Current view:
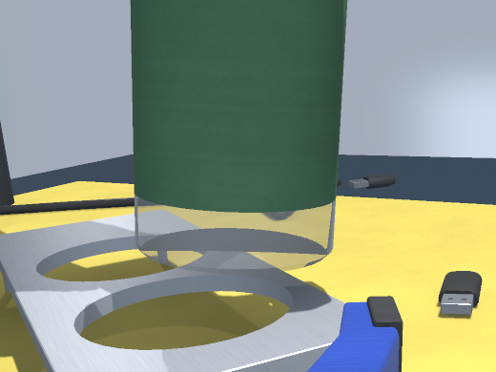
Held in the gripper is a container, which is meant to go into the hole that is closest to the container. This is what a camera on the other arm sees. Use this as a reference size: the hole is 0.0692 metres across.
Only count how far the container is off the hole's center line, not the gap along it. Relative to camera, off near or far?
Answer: Far
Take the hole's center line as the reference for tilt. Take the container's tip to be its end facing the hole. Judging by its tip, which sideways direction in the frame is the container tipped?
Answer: Left
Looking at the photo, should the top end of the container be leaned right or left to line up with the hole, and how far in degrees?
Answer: Left, 6°
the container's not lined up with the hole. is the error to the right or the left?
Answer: to the right
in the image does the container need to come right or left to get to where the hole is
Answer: left
